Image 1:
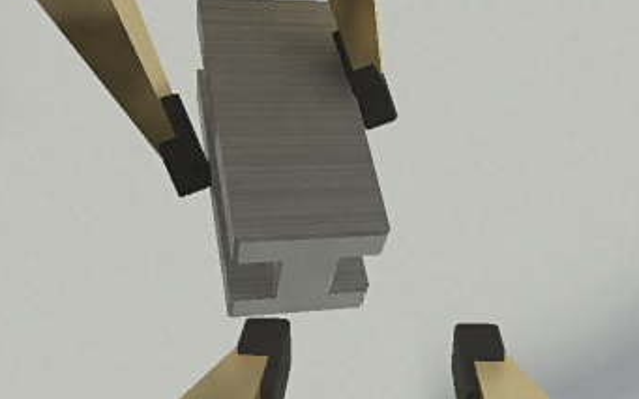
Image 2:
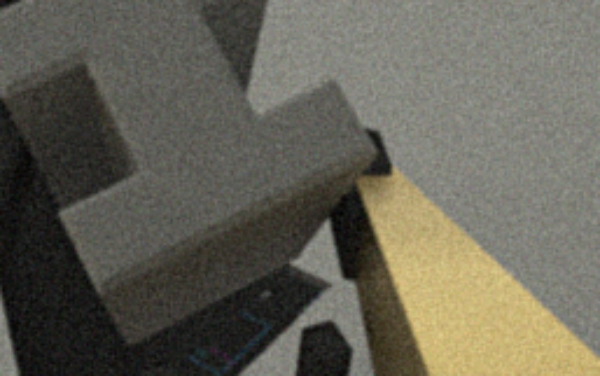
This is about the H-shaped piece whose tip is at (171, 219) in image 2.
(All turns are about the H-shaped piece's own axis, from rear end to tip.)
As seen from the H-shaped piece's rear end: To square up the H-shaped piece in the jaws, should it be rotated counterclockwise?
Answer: no

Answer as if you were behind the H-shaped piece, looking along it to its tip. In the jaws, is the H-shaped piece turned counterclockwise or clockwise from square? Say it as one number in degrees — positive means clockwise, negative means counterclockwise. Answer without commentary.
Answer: -29

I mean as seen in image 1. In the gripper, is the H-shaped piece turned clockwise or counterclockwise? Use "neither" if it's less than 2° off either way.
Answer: clockwise

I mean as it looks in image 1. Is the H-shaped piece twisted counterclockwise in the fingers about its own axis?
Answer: no
